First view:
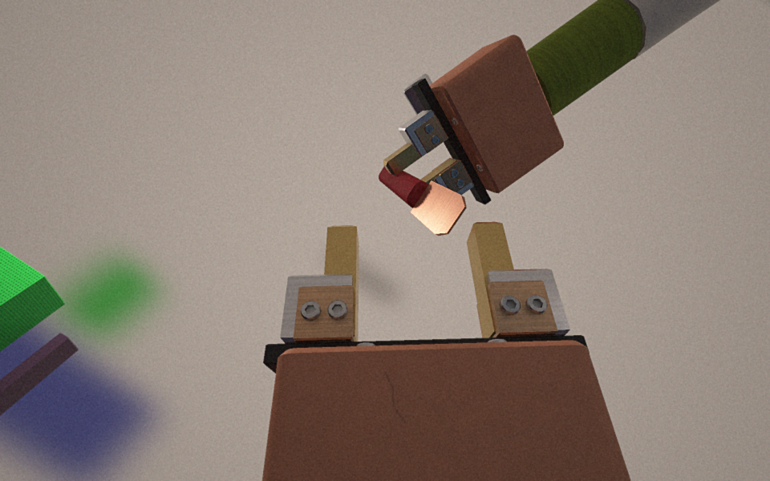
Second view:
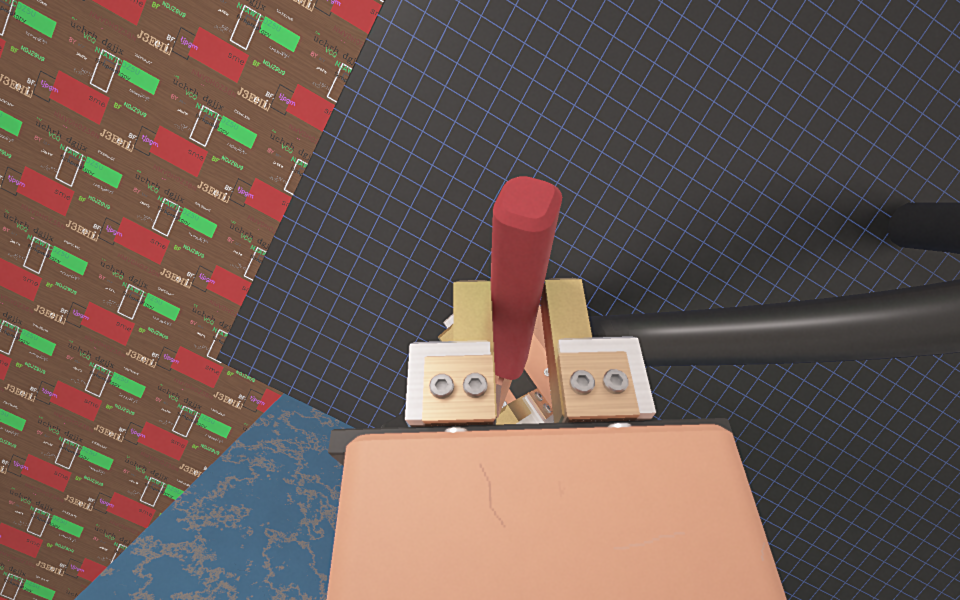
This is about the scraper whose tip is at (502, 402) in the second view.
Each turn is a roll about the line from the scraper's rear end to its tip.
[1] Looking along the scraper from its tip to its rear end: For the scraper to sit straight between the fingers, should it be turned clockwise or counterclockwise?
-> Clockwise
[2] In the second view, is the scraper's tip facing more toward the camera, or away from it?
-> Away
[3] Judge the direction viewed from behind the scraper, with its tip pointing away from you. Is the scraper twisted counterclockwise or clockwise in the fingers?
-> Clockwise
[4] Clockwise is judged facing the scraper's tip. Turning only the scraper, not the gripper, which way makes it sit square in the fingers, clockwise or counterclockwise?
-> Clockwise
